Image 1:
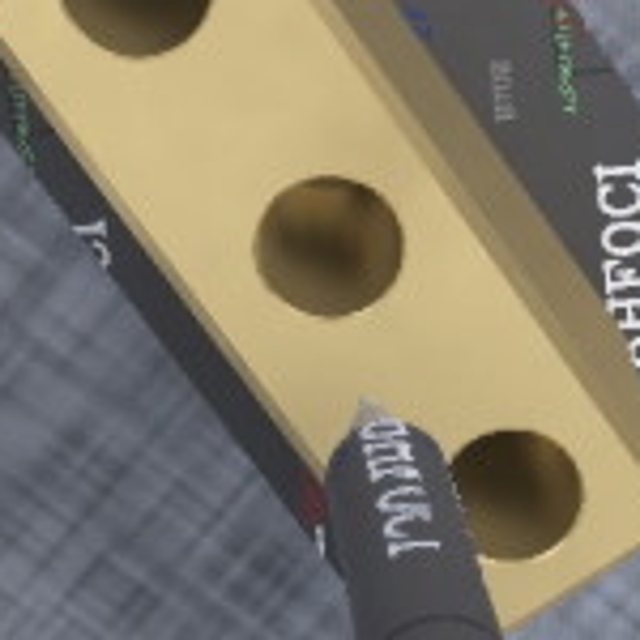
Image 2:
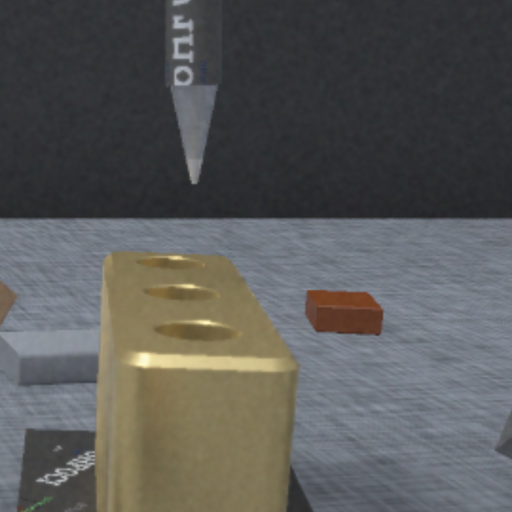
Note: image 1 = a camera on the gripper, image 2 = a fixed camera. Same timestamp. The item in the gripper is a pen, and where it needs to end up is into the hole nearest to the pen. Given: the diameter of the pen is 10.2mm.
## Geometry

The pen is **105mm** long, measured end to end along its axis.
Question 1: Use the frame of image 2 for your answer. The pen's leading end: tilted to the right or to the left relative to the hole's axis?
right
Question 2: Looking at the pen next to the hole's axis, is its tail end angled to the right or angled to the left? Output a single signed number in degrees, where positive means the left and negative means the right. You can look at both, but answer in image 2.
+4
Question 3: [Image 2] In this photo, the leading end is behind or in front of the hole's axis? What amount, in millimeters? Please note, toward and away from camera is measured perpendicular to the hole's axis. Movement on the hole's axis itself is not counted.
behind, 8.8 mm
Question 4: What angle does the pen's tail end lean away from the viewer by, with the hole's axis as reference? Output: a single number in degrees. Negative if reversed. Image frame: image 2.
+3
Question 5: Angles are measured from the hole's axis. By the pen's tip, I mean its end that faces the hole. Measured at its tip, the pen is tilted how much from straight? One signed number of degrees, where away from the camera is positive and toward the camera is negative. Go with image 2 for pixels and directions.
-3°
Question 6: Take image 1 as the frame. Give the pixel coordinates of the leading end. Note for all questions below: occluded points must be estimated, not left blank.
[366, 401]
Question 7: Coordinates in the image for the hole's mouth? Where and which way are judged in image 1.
[330, 249]
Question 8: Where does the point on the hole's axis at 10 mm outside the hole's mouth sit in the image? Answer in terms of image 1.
[329, 281]
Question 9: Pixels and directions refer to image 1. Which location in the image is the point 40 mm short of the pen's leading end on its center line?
[416, 594]
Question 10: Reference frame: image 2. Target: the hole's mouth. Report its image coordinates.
[181, 292]
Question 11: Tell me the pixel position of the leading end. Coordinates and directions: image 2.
[194, 183]
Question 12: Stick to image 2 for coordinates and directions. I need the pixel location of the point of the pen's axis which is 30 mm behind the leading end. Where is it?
[193, 16]
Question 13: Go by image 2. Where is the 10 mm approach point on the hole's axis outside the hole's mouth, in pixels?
[185, 238]
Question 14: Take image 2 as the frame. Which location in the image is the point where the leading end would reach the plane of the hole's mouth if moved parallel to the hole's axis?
[188, 283]
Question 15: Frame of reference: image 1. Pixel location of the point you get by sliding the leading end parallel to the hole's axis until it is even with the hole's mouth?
[365, 330]
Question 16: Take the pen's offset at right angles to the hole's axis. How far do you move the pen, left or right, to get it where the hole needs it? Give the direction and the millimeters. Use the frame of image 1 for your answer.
3.3 mm left
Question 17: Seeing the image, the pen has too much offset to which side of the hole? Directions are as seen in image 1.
The right
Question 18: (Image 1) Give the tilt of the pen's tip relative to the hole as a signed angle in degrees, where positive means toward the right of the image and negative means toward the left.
-5°
